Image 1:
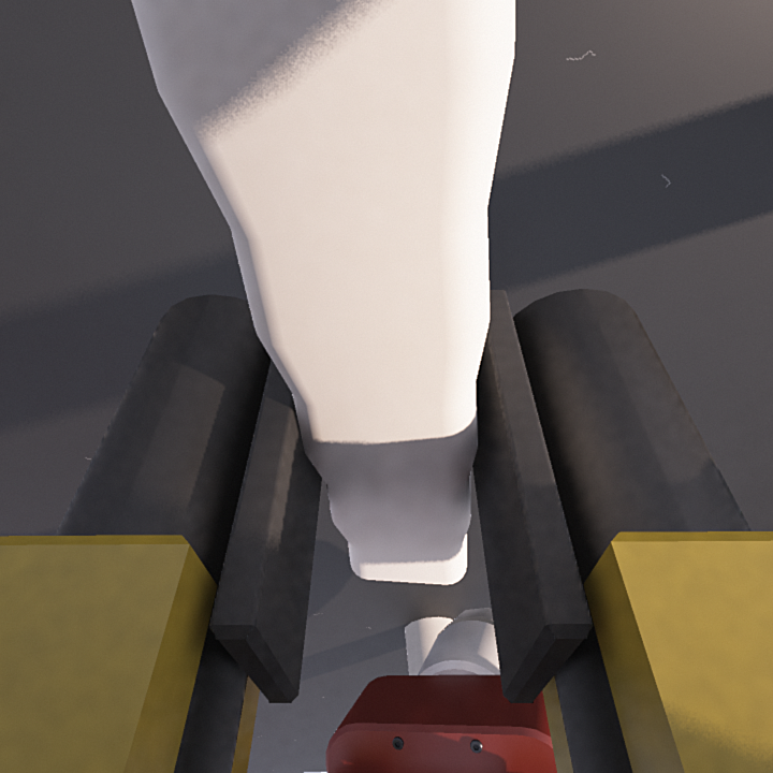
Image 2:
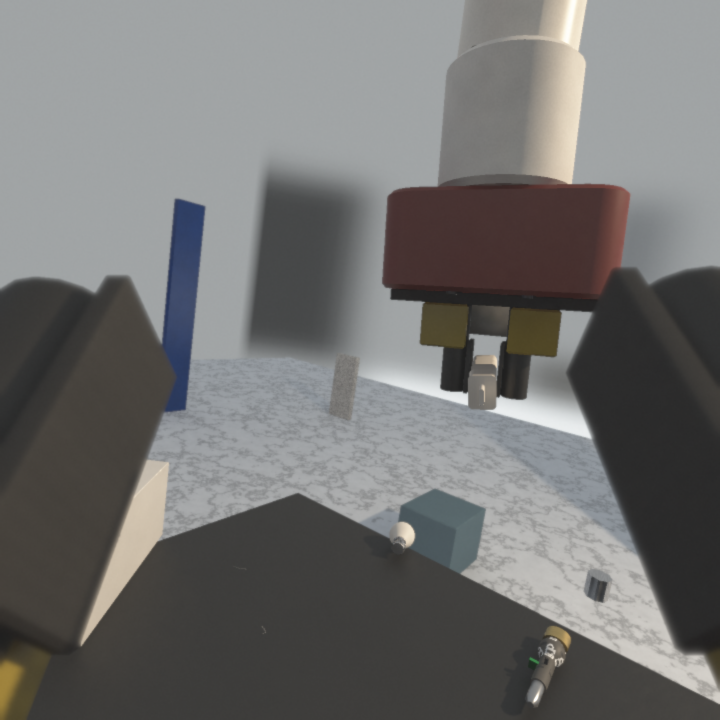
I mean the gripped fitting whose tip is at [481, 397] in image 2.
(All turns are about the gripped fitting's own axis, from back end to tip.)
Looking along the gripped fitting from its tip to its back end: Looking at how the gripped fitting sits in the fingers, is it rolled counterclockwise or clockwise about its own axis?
counterclockwise
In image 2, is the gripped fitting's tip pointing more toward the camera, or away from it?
toward
